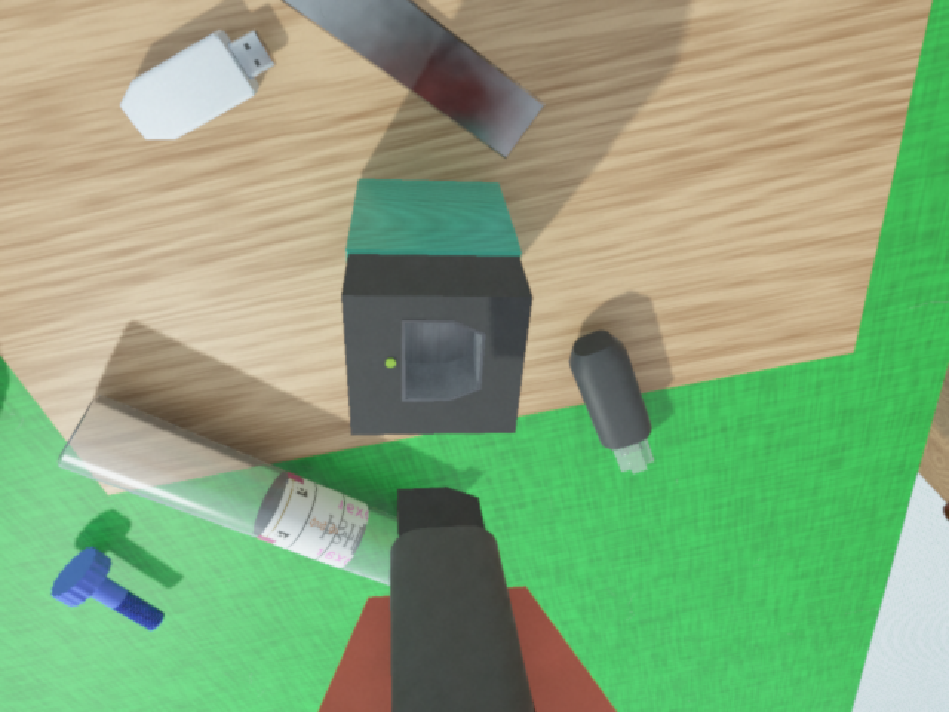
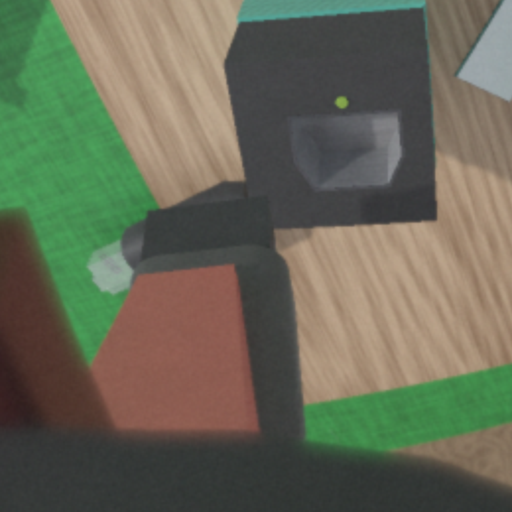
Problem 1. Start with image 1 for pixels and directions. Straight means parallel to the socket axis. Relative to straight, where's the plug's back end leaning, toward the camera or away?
It's leaning toward the camera.
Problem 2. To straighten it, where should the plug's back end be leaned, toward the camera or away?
It should be leaned away from the camera.
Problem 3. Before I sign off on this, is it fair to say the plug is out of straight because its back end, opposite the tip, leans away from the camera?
No
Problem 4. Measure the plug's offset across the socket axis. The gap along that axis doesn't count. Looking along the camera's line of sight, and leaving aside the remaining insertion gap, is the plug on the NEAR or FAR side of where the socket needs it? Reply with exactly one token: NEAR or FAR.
FAR
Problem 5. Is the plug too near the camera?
No
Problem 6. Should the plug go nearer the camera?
Yes
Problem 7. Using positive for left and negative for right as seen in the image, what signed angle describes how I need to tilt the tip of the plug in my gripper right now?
-2.5°
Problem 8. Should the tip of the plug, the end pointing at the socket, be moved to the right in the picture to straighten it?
Yes
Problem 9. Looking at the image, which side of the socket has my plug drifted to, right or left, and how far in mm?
Left, 2.9 mm
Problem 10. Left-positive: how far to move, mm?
-2.9 mm
